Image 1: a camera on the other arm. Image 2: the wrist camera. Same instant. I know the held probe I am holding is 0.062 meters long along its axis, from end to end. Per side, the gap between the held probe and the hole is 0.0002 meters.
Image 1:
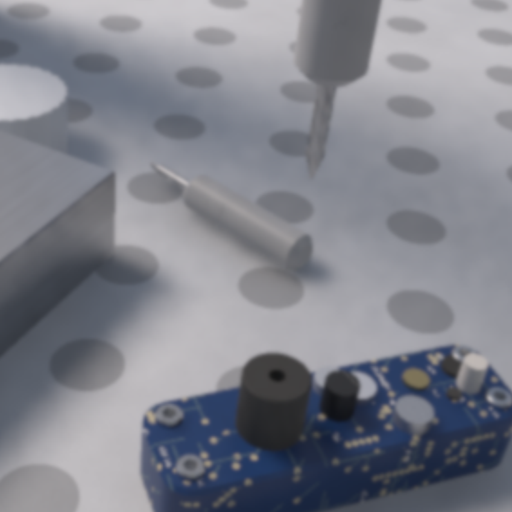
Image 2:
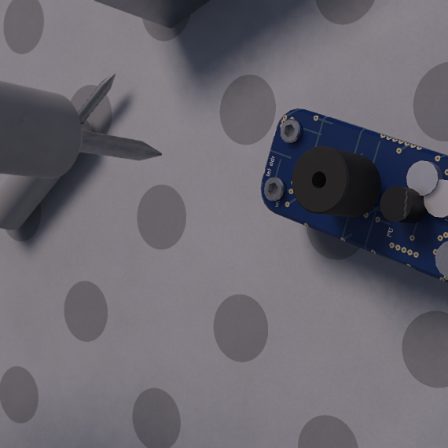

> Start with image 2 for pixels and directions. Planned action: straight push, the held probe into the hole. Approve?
Yes. It's lined up and straight, so push it straight in.
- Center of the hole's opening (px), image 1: (277,375)
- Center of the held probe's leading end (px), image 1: (311,178)
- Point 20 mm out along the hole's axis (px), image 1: (290,295)
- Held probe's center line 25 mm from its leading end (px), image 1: (335,34)
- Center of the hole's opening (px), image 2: (318,179)
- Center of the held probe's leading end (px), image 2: (160,154)
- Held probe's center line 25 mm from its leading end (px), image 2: (19,130)
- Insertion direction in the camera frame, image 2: [0.45, -0.04, 0.89]
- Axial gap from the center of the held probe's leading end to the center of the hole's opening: 45 mm
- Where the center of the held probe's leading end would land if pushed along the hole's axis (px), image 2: (319,180)
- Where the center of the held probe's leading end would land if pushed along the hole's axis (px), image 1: (277,375)
